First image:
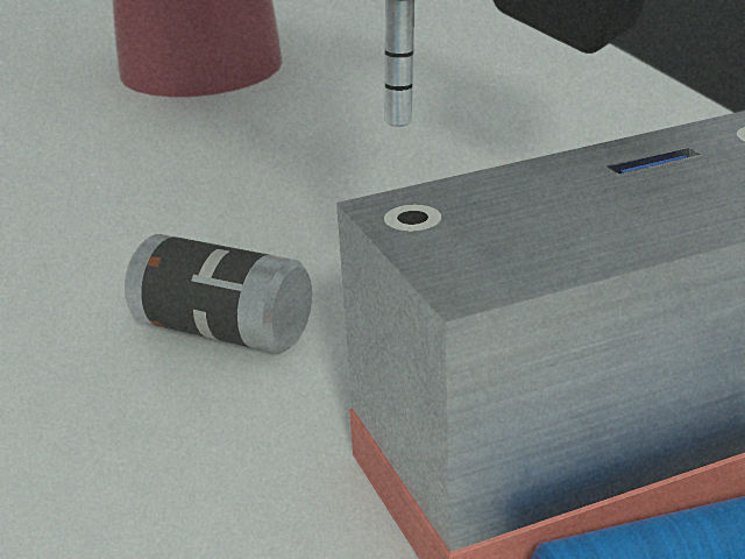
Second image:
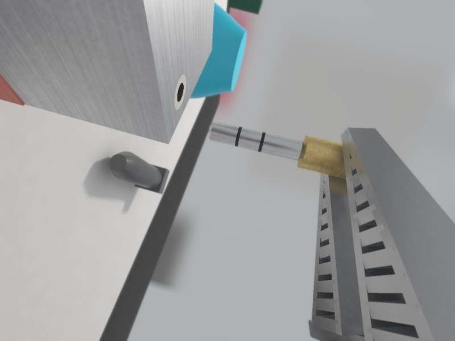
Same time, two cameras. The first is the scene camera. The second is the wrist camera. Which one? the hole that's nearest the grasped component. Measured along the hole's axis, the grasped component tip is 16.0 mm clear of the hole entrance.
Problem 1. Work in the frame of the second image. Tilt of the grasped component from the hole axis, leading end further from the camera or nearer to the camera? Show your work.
If it were straight, the grasped component would be seen about 82° from end-on
It's seen about 79° from end-on
Its back end leans 82 - 79 = 3° nearer to the camera, so its leading end points further from the camera
=> further
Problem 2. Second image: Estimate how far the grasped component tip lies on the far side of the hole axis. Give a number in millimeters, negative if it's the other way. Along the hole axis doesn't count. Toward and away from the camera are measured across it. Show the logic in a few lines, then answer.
The second image: leading end at [210, 130], hole at [180, 92]
The first image: leading end at [397, 123], hole at [412, 217]
Let g be the gap along the axis, d the offset away from the second image's camera, and s the offset downward in the second image
s ≈ 9.6 mm
In the second image it looks 11.6 mm out along the axis: 0.96 g + 0.27 d - 0.01 s = 11.6
In the first image it looks 21.5 mm out along the axis: 0.89 g - 0.4 d + 0.21 s = 21.5
Solving: g = 15.9 mm, d = -13.3 mm
=> -13.3
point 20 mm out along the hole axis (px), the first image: [409, 134]
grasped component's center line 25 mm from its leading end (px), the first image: [399, 15]
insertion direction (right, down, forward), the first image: [0.05, 0.86, 0.50]
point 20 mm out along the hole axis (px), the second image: [232, 106]
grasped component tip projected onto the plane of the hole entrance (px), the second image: [163, 117]
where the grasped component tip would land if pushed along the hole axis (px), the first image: [400, 187]
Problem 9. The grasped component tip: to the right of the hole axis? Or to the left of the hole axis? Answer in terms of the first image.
left
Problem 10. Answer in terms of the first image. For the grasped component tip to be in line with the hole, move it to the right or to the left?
right
